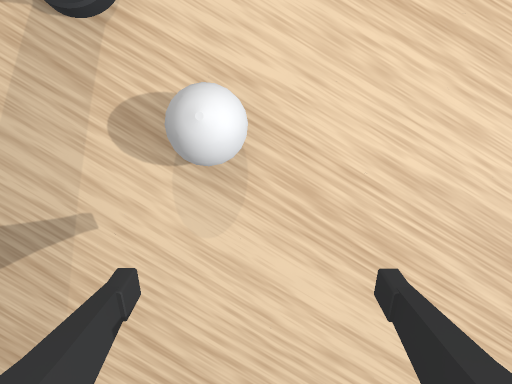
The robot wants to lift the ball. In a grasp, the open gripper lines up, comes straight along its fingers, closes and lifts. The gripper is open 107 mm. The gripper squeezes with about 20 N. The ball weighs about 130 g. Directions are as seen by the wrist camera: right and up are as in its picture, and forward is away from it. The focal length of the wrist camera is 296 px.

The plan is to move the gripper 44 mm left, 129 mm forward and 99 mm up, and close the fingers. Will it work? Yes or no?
Yes
